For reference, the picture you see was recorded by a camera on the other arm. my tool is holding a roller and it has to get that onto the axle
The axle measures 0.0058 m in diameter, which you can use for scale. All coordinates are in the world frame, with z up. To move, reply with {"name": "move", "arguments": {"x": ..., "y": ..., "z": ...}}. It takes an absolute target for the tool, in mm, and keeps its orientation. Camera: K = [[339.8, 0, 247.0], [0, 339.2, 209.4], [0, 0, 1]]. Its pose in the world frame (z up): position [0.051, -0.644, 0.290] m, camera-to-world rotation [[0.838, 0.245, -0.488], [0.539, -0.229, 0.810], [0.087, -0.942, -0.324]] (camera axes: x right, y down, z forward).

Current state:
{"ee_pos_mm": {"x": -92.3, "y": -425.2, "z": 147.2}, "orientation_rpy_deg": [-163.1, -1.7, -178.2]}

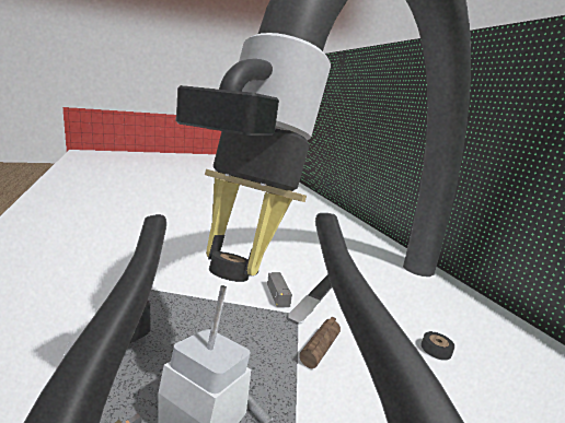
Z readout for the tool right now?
147.2
